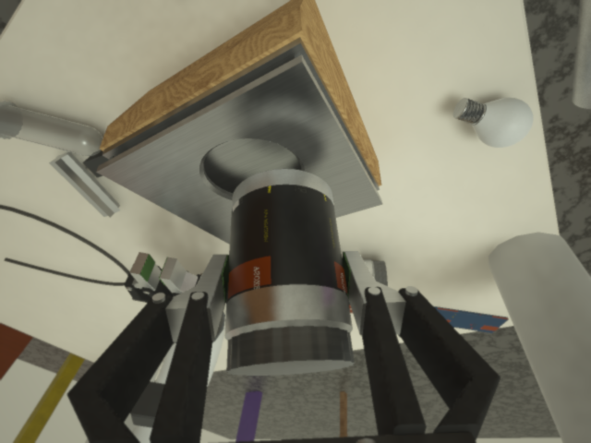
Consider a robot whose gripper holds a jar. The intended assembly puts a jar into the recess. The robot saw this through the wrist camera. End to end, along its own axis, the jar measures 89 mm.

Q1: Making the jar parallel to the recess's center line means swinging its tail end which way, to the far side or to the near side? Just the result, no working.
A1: Far side
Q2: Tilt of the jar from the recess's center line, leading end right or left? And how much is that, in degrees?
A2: 1 degree left
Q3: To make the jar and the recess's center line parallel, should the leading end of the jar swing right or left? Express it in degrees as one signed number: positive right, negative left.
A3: 1
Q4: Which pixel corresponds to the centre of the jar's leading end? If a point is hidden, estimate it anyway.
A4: (282,199)
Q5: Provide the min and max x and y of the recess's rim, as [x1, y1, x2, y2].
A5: [203, 141, 301, 202]
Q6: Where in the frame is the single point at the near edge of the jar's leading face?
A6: (285,168)
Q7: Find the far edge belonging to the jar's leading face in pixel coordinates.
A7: (280,222)
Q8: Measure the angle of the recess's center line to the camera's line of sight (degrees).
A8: 52
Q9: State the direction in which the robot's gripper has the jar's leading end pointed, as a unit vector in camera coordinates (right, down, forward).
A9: [-0.06, -0.86, 0.51]
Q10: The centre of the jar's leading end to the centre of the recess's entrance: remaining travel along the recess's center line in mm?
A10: 17 mm
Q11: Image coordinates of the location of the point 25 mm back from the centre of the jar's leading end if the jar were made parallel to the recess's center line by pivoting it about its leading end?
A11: (283,237)
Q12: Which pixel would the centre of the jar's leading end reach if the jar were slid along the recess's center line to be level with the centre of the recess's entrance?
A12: (282,175)
